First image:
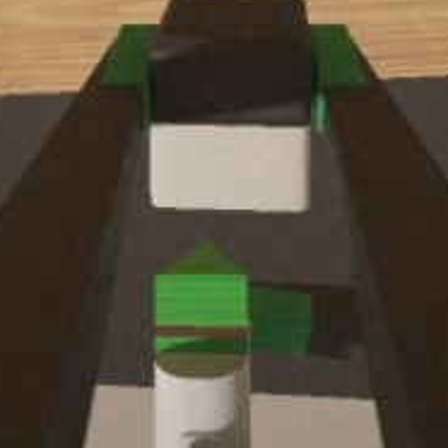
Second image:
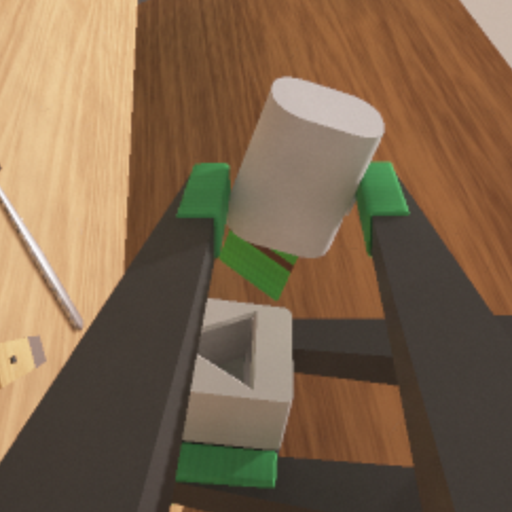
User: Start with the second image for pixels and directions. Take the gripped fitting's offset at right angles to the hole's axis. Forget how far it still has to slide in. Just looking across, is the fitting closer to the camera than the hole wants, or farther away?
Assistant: farther away
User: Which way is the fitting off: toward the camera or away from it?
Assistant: Away from the camera, 5.9 mm.
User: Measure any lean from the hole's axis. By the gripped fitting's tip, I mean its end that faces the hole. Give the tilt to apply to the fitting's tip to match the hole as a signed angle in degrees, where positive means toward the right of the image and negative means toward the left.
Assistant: +9°
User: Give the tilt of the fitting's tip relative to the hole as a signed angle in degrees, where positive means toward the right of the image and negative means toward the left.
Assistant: -9°
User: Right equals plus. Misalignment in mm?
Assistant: 3.7 mm
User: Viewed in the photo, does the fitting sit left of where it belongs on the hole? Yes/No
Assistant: No
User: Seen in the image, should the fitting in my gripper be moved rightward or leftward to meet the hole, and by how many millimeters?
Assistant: Leftward, 3.7 mm
